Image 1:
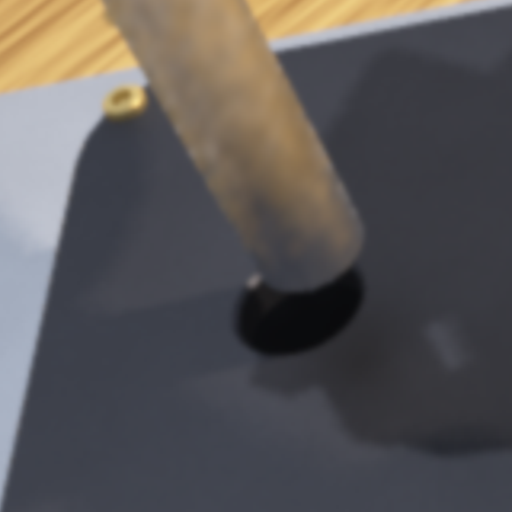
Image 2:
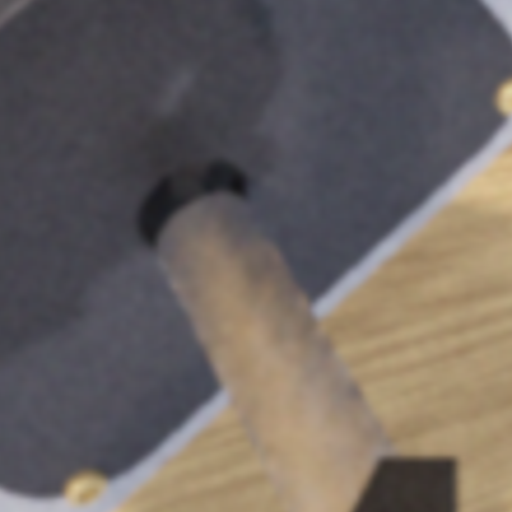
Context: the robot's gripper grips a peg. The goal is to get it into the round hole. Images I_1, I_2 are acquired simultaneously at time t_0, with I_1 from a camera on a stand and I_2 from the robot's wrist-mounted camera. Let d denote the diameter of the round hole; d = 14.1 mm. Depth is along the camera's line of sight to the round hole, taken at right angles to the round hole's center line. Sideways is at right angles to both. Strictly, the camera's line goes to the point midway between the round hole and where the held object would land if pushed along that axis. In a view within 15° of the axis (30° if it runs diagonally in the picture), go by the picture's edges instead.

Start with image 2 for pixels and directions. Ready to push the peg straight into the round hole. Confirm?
No. Swing the peg's back end 2.4 degrees nearer to the camera, pivoting on its tip. Shift the peg 4.5 mm further from the camera. Then guide it straight in.

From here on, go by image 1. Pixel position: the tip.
(316, 258)

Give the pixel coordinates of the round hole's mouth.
(298, 302)

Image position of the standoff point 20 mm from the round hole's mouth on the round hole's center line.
(237, 174)

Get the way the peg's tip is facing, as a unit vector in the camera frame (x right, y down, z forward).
[0.24, 0.72, 0.65]

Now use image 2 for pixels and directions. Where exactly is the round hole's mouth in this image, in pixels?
(195, 209)

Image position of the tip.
(200, 224)

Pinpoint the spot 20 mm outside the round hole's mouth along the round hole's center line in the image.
(251, 317)

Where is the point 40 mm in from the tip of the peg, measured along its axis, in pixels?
(346, 486)

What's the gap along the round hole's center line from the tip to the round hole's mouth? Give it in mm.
7.2 mm

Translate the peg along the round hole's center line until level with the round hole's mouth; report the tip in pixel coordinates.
(181, 187)

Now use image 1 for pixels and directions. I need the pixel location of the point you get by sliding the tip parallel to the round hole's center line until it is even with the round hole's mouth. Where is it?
(336, 303)
